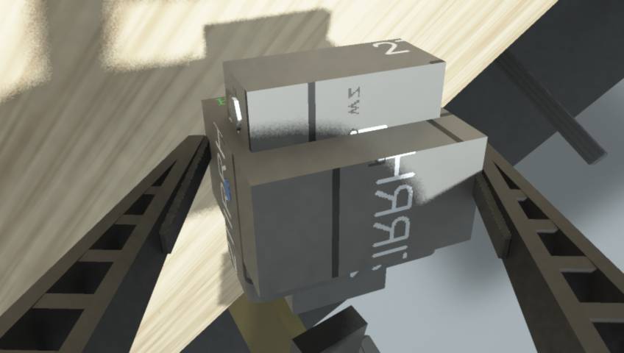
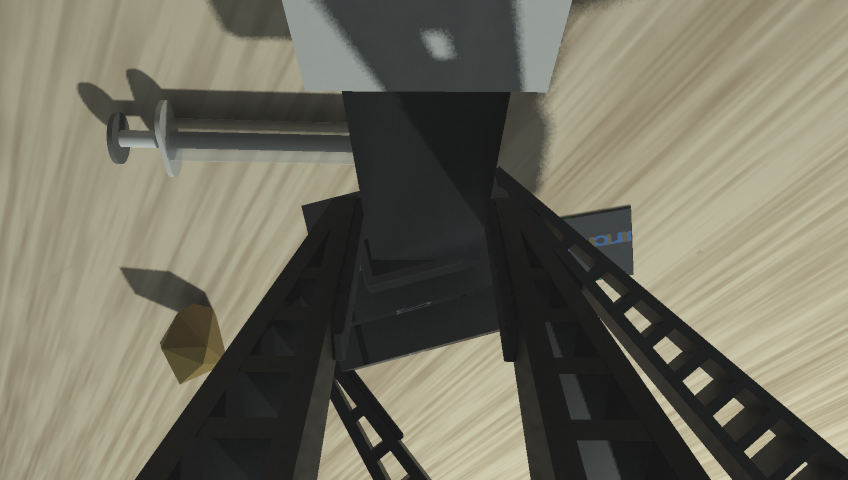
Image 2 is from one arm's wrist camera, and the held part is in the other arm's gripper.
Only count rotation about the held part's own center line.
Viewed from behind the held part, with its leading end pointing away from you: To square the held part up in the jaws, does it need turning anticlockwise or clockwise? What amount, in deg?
24 deg clockwise
